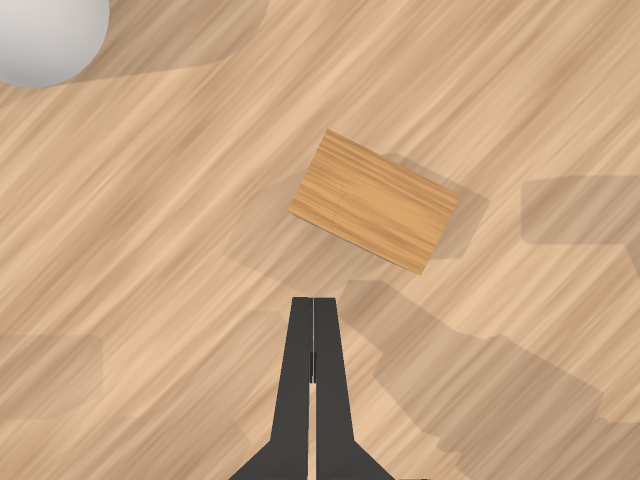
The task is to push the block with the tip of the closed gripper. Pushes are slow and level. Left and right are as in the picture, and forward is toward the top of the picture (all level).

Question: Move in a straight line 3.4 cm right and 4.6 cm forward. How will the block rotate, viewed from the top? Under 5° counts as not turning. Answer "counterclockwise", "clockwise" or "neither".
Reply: counterclockwise

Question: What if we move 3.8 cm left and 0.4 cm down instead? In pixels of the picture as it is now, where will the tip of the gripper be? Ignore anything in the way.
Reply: (215, 311)
